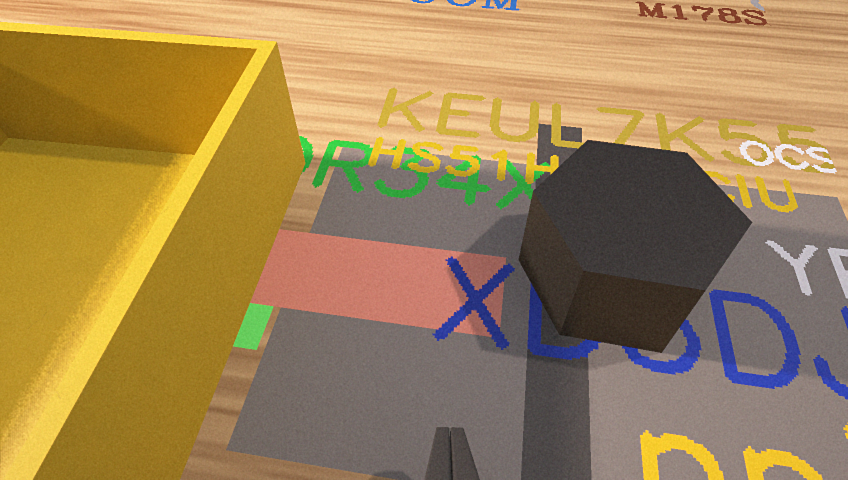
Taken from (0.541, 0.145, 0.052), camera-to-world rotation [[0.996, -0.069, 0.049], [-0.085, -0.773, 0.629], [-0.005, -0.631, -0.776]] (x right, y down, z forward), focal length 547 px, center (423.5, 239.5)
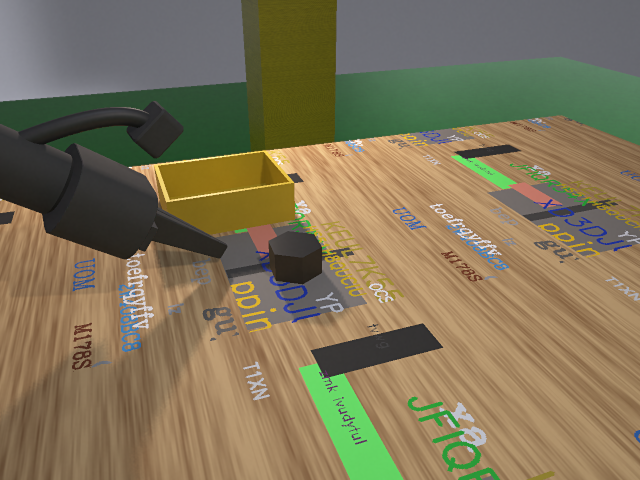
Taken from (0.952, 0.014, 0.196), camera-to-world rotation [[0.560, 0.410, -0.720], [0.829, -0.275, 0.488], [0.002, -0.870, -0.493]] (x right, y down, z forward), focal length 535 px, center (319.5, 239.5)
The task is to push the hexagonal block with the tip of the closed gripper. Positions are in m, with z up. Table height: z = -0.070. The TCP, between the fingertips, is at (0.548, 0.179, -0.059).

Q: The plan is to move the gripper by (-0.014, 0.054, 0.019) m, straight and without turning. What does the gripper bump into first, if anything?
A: Nothing
